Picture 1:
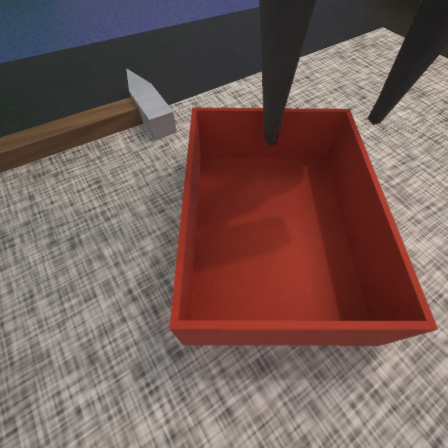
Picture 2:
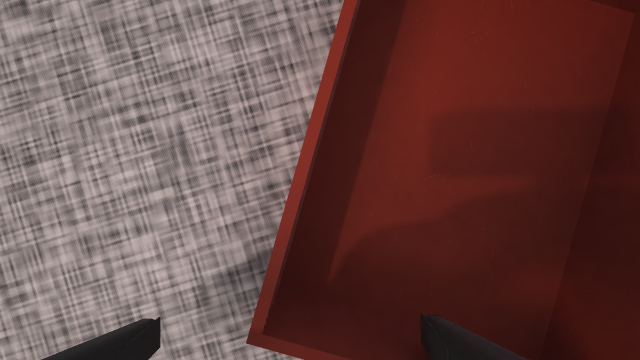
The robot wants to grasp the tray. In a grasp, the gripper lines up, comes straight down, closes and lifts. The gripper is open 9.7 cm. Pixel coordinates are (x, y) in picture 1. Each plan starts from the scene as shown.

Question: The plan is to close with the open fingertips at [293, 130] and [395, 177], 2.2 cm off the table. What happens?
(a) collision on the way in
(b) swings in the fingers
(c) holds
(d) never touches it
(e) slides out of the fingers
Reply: e

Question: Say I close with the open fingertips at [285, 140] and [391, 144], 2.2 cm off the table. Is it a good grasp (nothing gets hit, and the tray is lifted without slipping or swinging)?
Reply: No

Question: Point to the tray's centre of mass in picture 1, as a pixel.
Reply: [274, 219]

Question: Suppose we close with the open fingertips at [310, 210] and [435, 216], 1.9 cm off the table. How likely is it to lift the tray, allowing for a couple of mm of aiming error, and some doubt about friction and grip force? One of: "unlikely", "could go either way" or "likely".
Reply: likely
